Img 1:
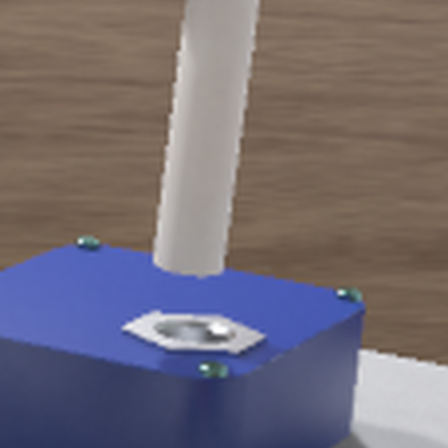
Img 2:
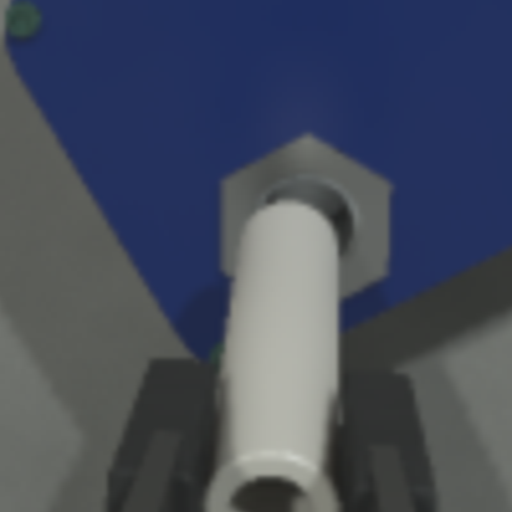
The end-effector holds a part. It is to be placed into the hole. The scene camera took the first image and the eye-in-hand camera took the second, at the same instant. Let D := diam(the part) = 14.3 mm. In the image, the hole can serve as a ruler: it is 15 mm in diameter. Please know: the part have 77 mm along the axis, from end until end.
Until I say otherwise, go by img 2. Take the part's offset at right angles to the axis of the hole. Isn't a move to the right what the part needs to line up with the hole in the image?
Yes

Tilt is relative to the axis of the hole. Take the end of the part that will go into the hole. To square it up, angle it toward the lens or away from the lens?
Away from the lens

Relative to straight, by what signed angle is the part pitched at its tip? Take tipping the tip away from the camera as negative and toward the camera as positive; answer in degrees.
+3°
